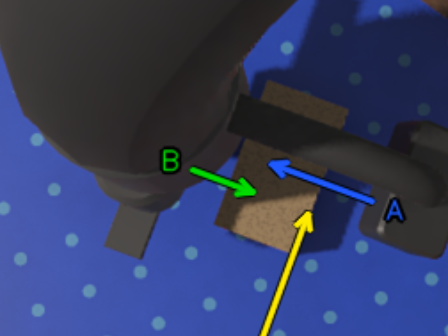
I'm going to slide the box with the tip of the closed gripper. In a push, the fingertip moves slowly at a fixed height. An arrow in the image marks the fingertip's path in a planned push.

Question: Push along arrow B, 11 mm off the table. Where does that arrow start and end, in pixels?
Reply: From [192, 169] to [252, 192]

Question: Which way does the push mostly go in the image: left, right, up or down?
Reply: right

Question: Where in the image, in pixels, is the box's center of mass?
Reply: [281, 168]

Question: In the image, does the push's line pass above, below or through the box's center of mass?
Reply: Below it

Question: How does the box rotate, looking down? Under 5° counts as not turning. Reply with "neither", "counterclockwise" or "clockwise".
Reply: counterclockwise
